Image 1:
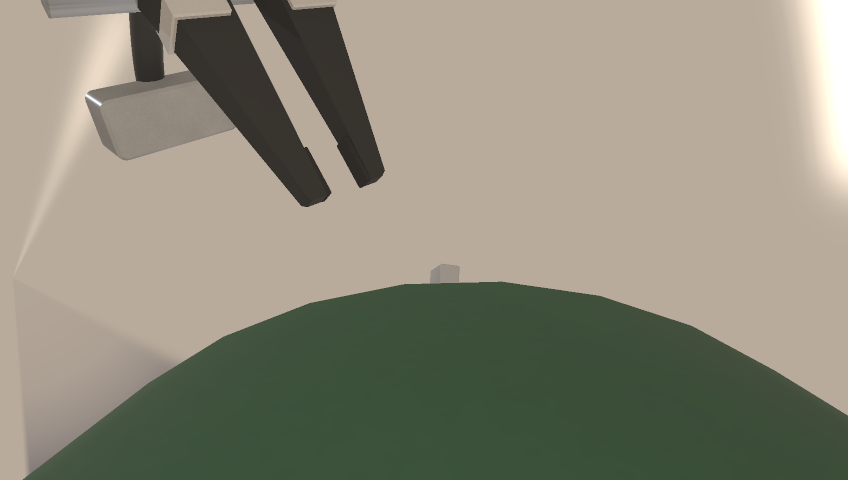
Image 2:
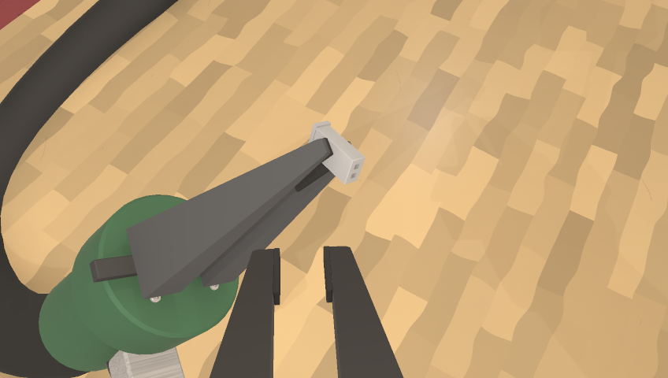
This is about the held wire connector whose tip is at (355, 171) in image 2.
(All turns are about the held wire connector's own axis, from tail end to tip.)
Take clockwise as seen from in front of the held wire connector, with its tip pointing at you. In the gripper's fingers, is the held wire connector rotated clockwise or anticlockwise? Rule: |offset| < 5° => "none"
anticlockwise
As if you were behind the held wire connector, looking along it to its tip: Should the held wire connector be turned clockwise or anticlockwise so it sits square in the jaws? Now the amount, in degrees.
17.2° anticlockwise
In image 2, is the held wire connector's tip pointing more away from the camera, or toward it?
toward
